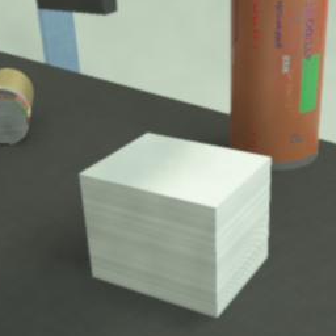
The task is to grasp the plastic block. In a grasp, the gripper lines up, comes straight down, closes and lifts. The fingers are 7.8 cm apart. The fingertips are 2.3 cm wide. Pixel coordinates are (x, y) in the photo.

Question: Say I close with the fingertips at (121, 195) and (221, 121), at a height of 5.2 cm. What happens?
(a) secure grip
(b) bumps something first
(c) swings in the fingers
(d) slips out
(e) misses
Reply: e
